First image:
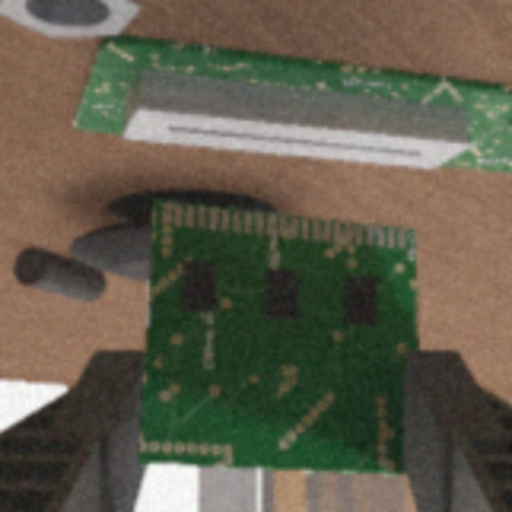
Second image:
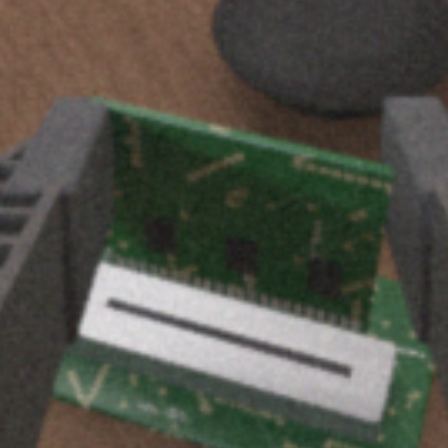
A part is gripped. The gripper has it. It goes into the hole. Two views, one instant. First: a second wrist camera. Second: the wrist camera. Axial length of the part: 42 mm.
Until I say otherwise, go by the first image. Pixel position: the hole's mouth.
[299, 141]
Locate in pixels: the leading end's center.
[288, 216]
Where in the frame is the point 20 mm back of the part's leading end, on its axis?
[287, 330]
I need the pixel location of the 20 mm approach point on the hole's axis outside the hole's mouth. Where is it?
[299, 251]
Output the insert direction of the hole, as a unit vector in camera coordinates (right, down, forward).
[0.00, -0.97, 0.25]
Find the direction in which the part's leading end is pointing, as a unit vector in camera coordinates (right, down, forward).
[0.02, -0.94, 0.33]
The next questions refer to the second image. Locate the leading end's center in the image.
[234, 296]
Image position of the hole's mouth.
[225, 336]
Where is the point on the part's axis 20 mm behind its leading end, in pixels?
[236, 226]
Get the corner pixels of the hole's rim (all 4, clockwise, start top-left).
[109, 296], [353, 366], [350, 378], [103, 307]
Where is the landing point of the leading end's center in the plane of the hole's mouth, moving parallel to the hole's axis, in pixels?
[235, 345]
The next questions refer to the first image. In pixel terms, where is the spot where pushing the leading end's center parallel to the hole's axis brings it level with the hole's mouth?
[288, 138]
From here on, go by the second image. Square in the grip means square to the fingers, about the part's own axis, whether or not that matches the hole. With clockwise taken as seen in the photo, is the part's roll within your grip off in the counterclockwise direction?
No
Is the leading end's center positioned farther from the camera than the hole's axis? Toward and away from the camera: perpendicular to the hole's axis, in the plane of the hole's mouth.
no
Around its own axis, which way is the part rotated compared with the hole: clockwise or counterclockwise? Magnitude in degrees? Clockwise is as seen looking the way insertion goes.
2 degrees counterclockwise
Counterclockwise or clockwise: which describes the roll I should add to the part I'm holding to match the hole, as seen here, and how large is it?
Clockwise, 2°.
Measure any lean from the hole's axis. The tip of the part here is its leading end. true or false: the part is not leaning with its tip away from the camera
false
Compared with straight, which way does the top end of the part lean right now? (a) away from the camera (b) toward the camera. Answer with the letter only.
b
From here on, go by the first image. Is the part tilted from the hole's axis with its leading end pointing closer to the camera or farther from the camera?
farther
